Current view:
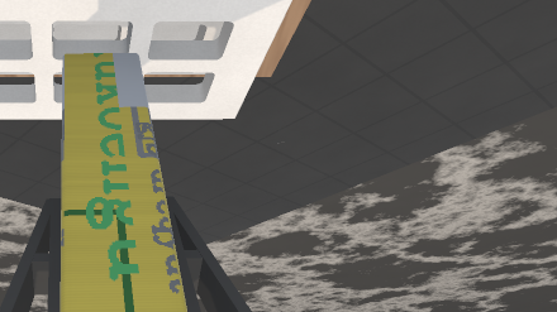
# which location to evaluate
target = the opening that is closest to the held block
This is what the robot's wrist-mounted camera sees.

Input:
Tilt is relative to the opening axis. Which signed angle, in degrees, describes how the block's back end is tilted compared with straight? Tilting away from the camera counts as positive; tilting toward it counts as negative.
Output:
-19°
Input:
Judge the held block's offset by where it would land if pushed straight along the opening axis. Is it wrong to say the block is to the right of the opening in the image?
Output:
No
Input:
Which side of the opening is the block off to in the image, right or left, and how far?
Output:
Right, 2.1 mm
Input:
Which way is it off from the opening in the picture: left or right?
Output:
Right
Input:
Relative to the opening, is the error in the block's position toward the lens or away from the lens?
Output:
Away from the lens
